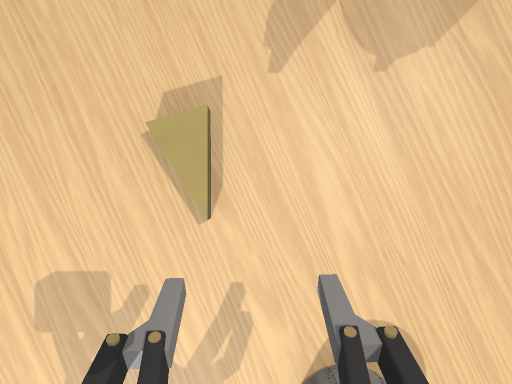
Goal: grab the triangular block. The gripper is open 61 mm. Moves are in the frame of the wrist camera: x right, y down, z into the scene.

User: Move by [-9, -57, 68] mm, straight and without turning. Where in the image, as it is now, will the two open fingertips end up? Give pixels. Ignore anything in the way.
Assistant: [192, 171] and [285, 169]

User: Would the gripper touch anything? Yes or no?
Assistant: No

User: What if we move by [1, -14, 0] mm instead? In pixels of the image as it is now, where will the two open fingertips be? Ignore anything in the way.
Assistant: [187, 256] and [320, 253]

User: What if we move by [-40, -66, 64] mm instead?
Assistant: [144, 156] and [238, 154]

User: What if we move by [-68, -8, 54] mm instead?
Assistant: [93, 249] and [192, 246]

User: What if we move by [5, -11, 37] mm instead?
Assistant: [207, 248] and [315, 246]

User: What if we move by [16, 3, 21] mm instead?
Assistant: [224, 280] and [341, 278]

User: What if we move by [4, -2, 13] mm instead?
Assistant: [198, 274] and [320, 271]

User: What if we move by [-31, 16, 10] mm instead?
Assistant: [125, 313] and [251, 310]

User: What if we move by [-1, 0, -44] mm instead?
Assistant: [153, 322] and [337, 318]
